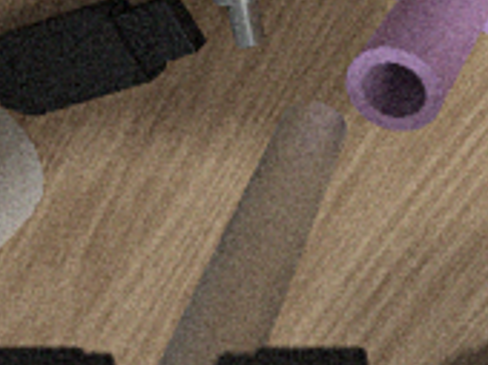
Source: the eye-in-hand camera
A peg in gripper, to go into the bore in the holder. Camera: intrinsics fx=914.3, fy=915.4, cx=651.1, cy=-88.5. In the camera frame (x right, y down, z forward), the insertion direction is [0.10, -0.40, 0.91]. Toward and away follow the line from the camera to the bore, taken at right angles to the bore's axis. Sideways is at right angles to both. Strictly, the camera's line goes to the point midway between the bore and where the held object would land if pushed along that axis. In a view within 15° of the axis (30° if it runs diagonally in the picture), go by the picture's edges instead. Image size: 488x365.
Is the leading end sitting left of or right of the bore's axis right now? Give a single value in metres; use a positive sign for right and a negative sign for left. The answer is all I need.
-0.005

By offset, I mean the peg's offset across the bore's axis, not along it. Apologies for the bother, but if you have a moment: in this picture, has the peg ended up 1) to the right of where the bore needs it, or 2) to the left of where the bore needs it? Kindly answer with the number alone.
2

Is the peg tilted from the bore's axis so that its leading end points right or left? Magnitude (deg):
8° left

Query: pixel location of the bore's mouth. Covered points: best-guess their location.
(394, 90)

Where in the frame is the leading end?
(315, 125)

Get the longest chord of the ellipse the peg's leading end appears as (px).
58

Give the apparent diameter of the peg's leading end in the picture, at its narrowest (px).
44

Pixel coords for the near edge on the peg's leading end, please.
(327, 105)

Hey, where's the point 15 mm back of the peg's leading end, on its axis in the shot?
(264, 241)

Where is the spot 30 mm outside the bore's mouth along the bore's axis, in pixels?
(251, 320)

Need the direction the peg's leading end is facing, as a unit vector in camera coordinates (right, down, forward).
[-0.05, -0.43, 0.90]

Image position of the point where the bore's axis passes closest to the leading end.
(366, 135)

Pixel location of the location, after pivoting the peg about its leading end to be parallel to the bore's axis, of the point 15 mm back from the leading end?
(236, 236)

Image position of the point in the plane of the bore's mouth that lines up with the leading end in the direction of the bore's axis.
(346, 81)
